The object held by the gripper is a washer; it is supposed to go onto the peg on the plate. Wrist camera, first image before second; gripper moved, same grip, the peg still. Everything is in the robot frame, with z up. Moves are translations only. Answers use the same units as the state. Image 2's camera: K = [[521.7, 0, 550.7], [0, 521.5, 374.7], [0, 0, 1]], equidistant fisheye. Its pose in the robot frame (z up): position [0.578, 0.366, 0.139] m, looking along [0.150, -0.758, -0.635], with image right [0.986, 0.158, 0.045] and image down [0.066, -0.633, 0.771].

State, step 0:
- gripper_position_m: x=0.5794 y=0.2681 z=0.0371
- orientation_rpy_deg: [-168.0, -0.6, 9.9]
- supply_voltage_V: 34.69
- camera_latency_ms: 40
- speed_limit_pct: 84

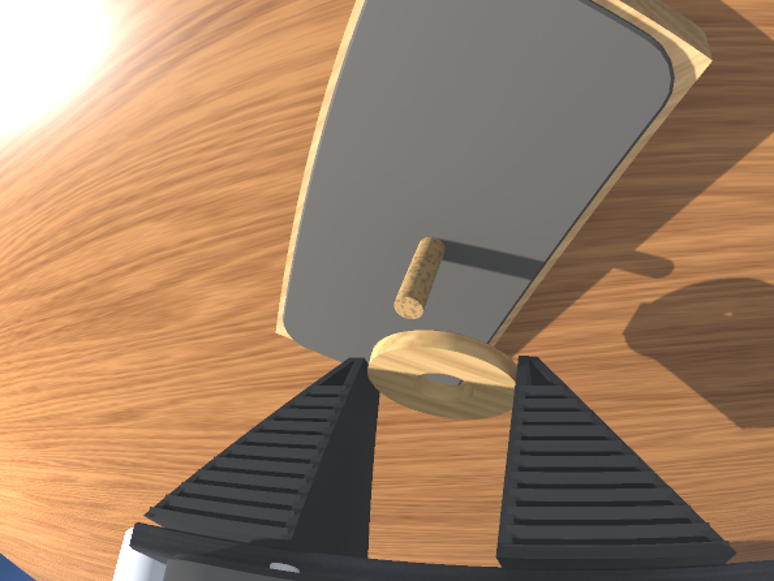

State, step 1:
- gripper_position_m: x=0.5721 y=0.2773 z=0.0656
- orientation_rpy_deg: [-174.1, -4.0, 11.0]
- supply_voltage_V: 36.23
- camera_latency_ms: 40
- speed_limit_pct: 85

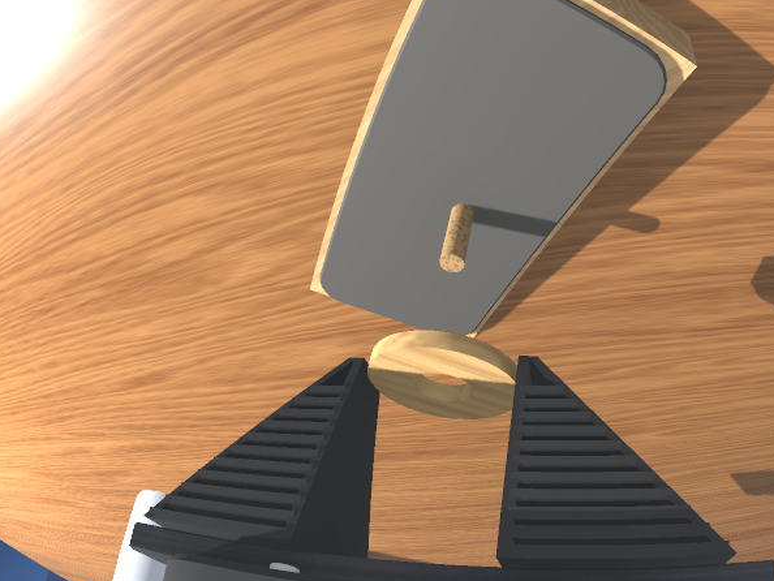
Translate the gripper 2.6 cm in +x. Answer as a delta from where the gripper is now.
x=0.0260 y=0.0000 z=0.0000

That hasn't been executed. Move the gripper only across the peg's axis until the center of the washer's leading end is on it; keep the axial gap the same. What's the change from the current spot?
x=-0.0031 y=0.0006 z=-0.0001

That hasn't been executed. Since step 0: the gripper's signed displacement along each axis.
x=-0.0073 y=0.0092 z=0.0285

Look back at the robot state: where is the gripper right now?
x=0.5721 y=0.2773 z=0.0656
